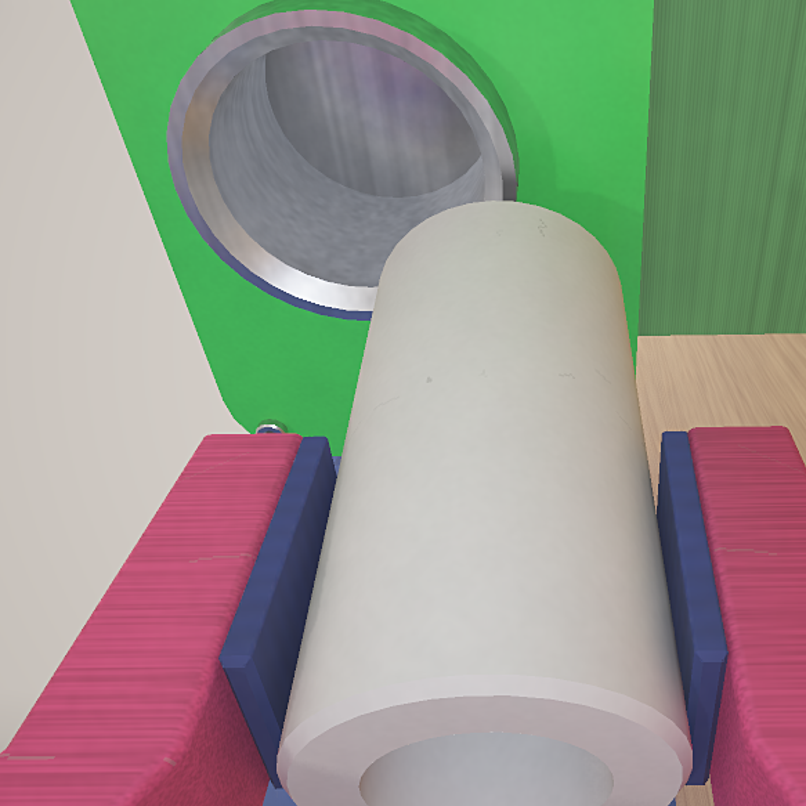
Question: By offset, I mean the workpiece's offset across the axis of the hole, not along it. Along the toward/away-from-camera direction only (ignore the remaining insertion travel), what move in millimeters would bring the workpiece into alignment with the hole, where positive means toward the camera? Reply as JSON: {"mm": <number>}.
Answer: {"mm": 8}

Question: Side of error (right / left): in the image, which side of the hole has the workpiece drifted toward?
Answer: Right

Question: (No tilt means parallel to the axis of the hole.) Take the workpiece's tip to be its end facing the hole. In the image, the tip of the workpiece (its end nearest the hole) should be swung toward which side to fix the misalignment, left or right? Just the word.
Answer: right

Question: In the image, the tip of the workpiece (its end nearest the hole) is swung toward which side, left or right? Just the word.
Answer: left

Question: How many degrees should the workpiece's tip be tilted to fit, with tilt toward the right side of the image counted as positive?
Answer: 2.6°
